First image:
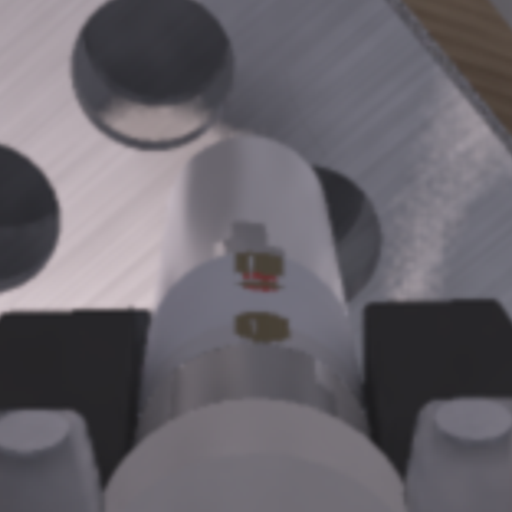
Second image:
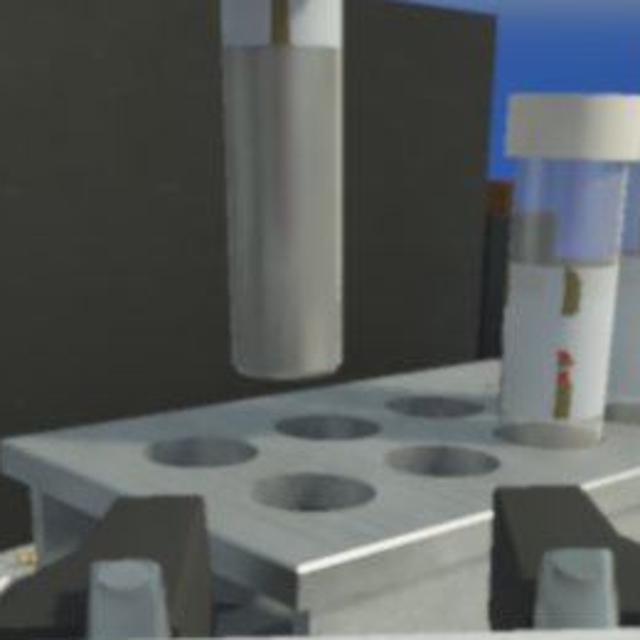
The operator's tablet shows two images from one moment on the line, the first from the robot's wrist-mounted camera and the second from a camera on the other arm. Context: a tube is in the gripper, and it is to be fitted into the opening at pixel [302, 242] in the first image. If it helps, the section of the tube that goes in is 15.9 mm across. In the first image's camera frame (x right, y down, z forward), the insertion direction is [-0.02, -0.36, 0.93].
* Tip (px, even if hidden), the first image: (246, 211)
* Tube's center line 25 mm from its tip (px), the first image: (248, 282)
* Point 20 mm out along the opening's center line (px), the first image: (313, 301)
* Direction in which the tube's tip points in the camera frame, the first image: [0.00, -0.34, 0.94]
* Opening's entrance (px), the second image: (327, 427)
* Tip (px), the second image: (286, 368)
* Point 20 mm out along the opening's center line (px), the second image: (329, 297)
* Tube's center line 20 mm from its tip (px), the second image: (284, 229)
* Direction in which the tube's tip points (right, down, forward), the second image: [0.00, 0.94, 0.35]
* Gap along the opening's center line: 10 mm
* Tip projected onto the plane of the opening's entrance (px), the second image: (286, 436)
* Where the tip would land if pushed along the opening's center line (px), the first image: (244, 185)
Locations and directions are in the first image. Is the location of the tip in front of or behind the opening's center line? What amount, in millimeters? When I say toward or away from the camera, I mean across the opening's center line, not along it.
7 mm in front
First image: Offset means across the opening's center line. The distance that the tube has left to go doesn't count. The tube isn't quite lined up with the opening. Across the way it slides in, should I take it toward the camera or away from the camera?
away
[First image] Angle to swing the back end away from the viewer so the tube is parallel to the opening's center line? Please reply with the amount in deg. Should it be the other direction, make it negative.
1
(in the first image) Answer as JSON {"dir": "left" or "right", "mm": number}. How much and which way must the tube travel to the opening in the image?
{"dir": "right", "mm": 5}
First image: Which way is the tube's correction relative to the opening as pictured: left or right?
Right
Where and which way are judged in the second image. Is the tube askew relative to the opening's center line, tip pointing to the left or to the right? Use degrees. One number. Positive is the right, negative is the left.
1
